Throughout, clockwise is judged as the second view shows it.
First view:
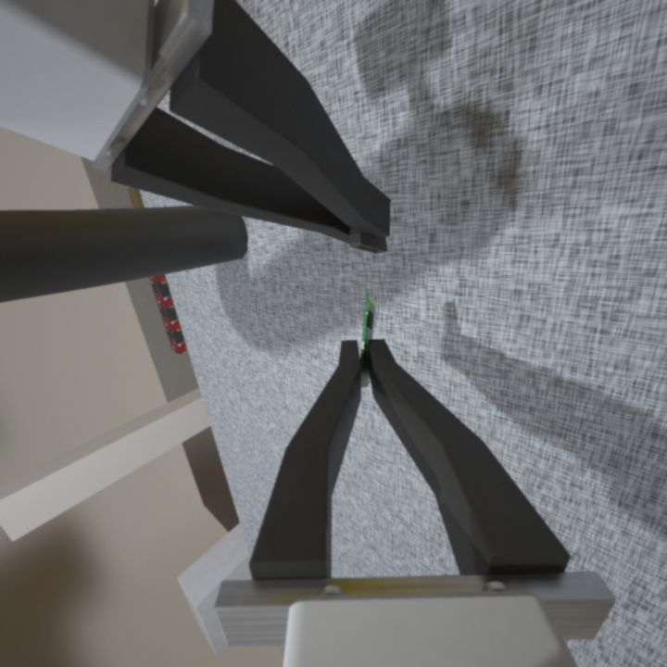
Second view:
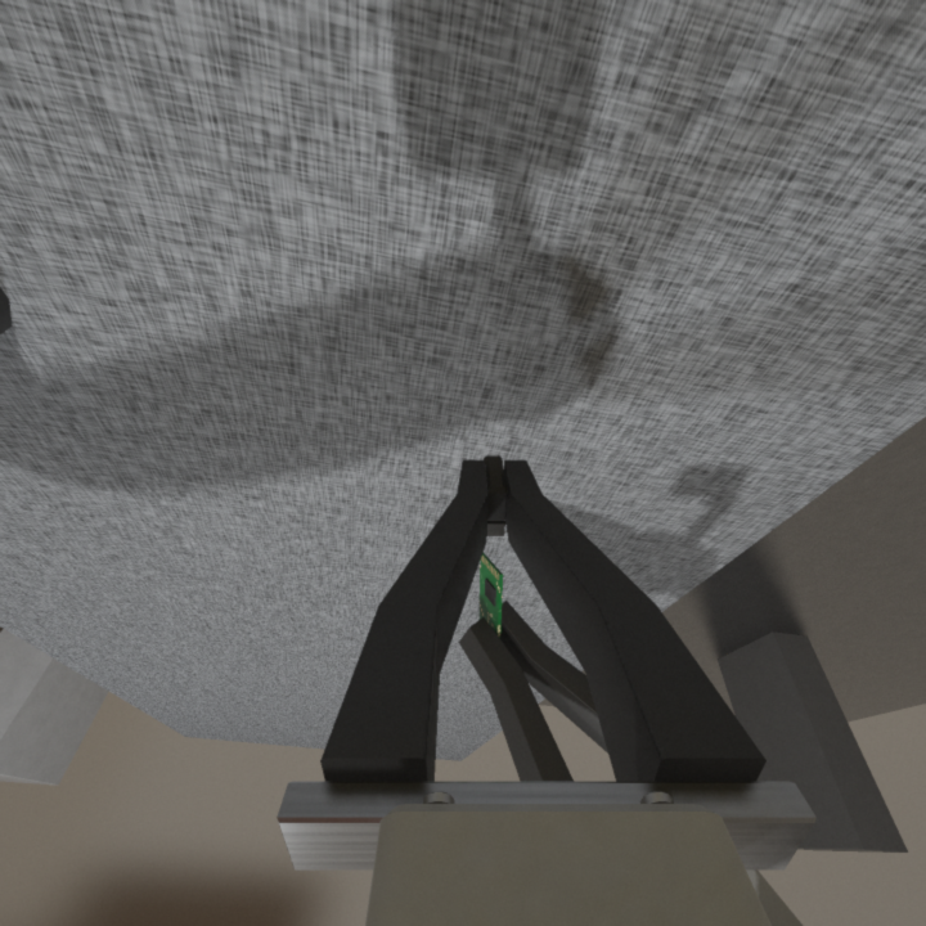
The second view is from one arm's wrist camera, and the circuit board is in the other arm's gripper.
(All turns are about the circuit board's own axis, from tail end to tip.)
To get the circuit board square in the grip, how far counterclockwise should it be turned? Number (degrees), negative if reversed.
17
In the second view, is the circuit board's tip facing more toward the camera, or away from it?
toward
